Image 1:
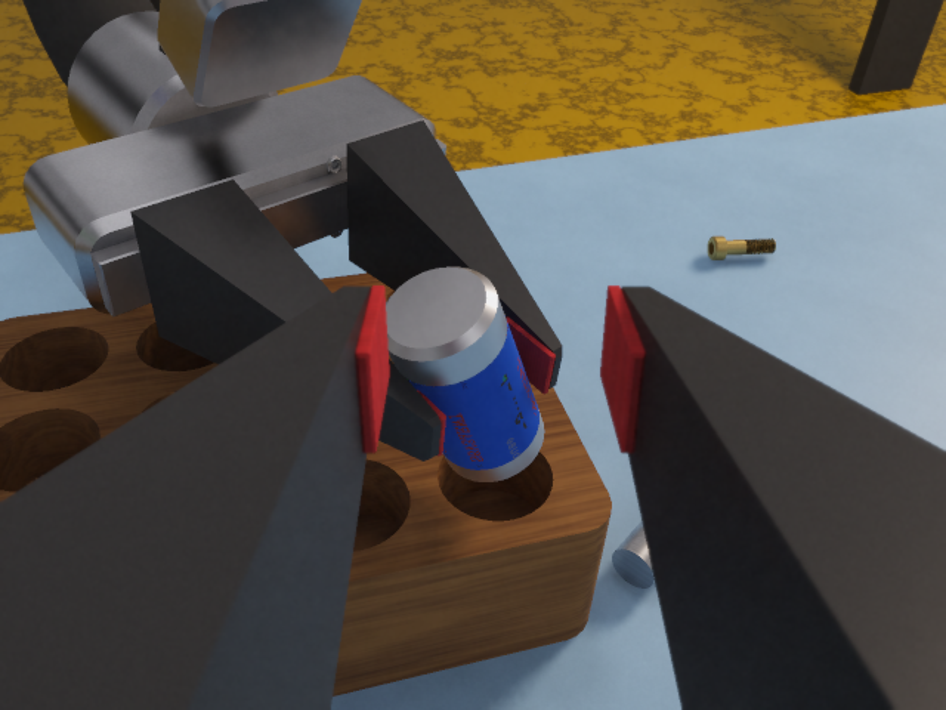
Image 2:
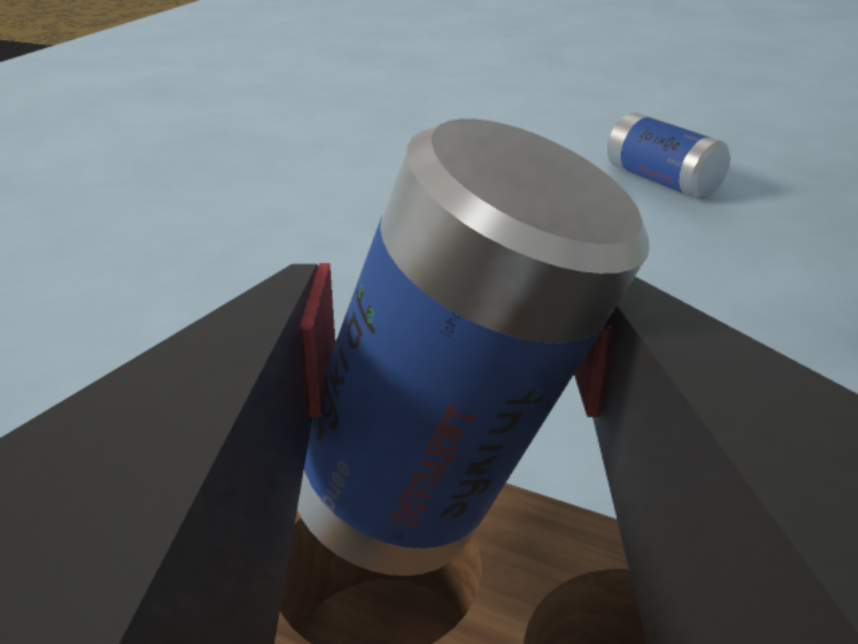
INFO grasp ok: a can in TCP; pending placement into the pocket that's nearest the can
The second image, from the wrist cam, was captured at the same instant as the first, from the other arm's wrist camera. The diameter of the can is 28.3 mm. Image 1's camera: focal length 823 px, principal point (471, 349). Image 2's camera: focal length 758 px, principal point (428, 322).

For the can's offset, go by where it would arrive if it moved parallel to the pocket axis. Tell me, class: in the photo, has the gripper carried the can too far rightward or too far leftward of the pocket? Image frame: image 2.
It has carried it too far rightward.
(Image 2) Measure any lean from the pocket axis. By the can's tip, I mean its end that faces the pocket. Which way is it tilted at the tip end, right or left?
left
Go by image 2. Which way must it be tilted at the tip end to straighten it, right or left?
right
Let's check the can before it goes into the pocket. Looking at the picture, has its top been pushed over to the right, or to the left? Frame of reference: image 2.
Right
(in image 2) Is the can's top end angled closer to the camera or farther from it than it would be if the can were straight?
It's angled closer to the camera.
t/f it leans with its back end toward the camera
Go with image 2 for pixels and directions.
true
